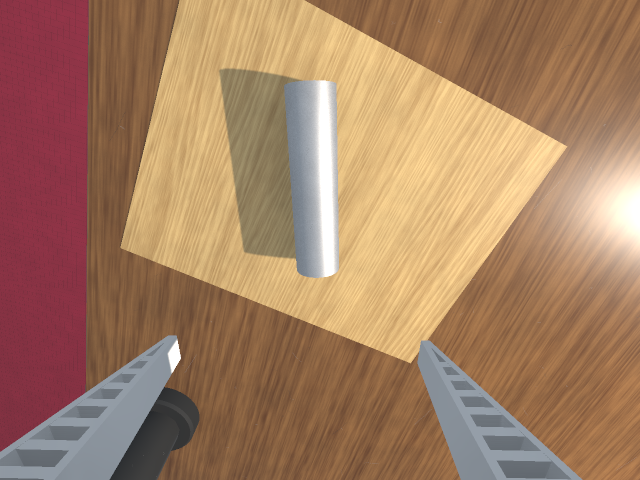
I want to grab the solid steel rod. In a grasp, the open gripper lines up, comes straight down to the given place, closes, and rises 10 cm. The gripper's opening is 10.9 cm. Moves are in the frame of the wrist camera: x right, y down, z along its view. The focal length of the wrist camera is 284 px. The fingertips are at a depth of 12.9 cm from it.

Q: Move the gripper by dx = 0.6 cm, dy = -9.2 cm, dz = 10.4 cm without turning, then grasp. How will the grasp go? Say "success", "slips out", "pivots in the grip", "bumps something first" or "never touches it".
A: slips out

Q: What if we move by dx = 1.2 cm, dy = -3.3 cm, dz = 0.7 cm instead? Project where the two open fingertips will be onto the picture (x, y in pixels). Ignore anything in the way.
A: (211, 273) and (439, 277)

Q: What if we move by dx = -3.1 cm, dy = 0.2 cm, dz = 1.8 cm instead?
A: (135, 337) and (345, 341)

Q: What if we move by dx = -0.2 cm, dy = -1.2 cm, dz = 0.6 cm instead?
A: (180, 317) and (410, 321)

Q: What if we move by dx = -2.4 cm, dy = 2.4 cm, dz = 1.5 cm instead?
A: (145, 382) and (360, 386)

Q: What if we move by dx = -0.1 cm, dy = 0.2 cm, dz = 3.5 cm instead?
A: (207, 327) and (396, 330)

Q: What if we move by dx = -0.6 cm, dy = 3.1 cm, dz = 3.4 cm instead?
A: (198, 379) and (388, 383)

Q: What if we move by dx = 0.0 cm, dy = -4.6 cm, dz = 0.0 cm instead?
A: (178, 246) and (419, 250)
